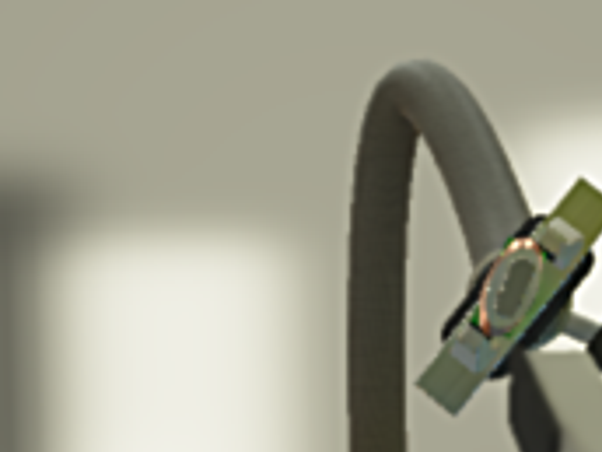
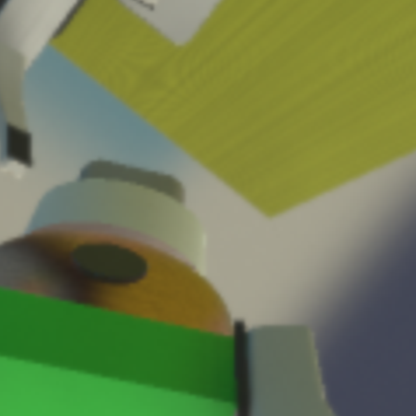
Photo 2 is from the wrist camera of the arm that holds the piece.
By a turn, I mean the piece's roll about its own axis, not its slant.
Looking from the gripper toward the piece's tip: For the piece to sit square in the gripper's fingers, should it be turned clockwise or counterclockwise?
counterclockwise
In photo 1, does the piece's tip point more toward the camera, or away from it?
toward
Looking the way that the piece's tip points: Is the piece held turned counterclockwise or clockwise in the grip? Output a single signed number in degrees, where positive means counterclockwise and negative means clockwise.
-15
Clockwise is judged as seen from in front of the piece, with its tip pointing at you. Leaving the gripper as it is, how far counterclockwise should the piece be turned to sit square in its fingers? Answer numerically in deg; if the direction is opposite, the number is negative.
-15
